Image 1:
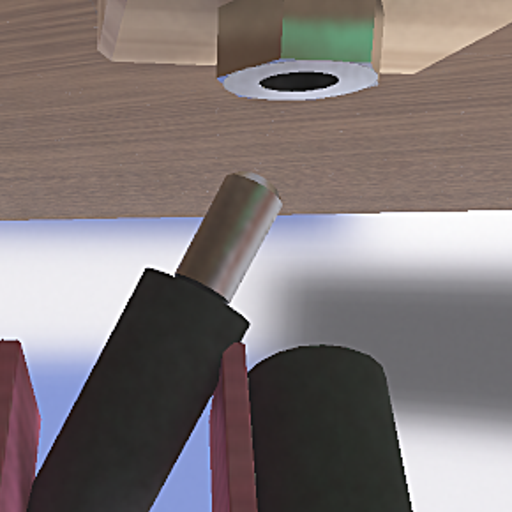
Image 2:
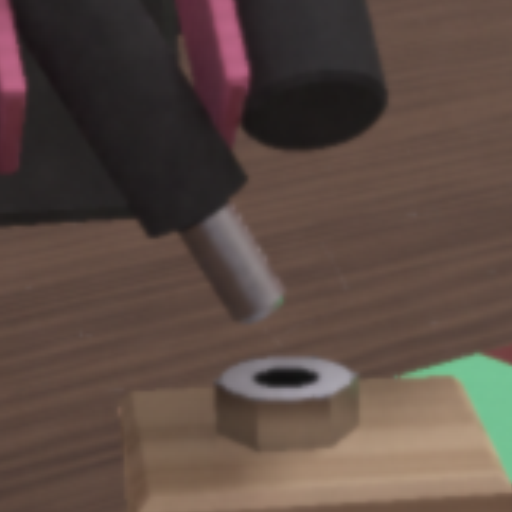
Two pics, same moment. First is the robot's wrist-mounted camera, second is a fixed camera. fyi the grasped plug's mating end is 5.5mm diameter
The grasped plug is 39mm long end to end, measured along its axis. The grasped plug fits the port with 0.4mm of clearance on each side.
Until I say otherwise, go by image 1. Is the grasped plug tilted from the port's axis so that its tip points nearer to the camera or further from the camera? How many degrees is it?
further, 14°
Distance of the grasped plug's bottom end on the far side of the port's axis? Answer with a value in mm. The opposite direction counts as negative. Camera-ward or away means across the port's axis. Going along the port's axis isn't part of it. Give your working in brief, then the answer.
Image 1: tip at (258, 183), port at (298, 81)
Image 2: tip at (263, 312), port at (286, 378)
Let g be the gap along the axis, d the offset away from image 1's camera, and s the offset to the right in image 1
s ≈ -2.9 mm
In image 1 it looks 7.7 mm out along the axis: 0.97 g + 0.23 d + 0.01 s = 7.7
In image 2 it looks 5.9 mm out along the axis: 0.95 g - 0.3 d + 0.12 s = 5.9
Solving: g = 7.4 mm, d = 2.5 mm
So: 2.5
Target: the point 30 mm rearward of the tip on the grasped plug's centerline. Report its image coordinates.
(95, 488)
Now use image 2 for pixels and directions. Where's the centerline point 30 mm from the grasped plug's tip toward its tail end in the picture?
(78, 15)
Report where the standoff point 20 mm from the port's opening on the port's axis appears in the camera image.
(276, 164)
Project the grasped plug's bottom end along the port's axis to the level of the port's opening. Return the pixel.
(267, 390)
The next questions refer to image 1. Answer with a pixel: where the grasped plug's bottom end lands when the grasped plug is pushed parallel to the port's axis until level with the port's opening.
(262, 90)
